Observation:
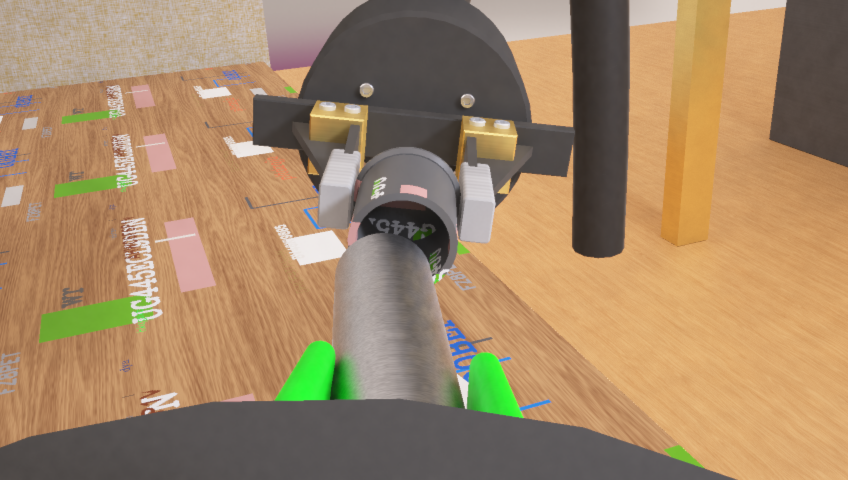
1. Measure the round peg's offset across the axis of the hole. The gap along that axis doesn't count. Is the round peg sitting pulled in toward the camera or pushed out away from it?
Pushed out away from the camera, 4.5 mm.
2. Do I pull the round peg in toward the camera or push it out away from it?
Pull it in toward the camera, 4.5 mm.
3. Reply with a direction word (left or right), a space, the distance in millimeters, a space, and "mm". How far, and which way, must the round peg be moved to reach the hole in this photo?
right 3.7 mm
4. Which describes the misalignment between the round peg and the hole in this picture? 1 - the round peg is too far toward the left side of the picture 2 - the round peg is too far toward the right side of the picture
1
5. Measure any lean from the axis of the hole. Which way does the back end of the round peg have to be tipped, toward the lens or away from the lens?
Away from the lens
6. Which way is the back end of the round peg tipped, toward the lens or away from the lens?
Toward the lens
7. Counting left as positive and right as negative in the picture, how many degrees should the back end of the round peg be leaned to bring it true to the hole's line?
5°
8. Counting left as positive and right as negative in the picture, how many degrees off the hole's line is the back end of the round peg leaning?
-5°
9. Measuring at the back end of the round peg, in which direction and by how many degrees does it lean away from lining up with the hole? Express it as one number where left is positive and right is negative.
-5°
